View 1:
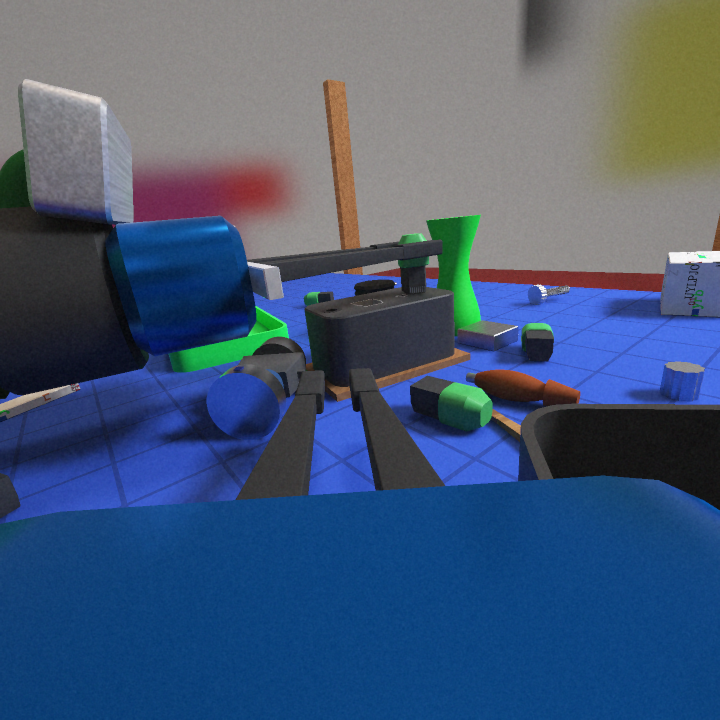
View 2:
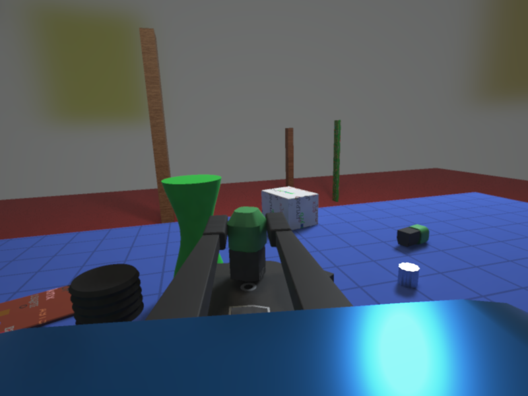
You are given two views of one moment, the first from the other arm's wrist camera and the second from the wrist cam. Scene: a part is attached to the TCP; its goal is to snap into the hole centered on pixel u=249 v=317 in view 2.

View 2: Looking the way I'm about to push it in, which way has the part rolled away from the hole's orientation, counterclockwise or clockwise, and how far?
Clockwise, 23°.
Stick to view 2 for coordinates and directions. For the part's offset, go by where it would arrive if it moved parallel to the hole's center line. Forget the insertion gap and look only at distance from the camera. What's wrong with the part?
Too far from the camera.
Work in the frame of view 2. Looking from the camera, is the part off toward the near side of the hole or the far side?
Far side
